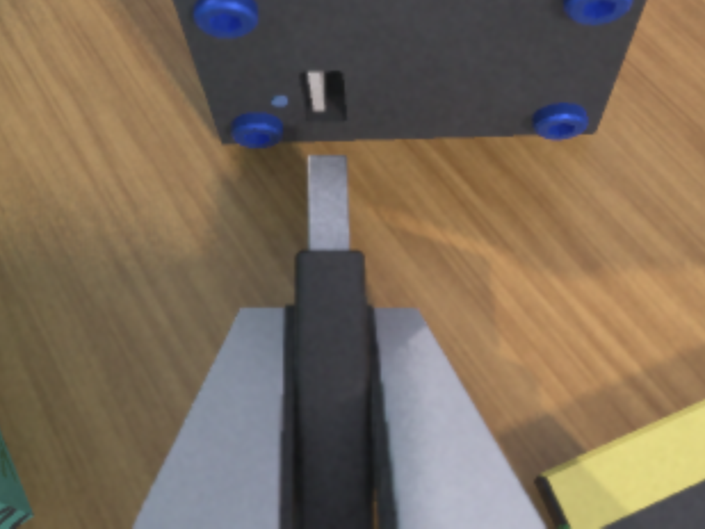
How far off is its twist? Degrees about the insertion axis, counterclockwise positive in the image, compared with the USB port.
-5

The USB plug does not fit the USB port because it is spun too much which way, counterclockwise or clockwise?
clockwise

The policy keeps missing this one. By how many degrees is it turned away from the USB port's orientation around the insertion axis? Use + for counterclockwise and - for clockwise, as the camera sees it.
-5°

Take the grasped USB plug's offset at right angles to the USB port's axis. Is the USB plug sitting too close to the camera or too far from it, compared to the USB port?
Too far

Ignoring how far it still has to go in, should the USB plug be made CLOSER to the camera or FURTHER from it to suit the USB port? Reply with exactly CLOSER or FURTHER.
CLOSER
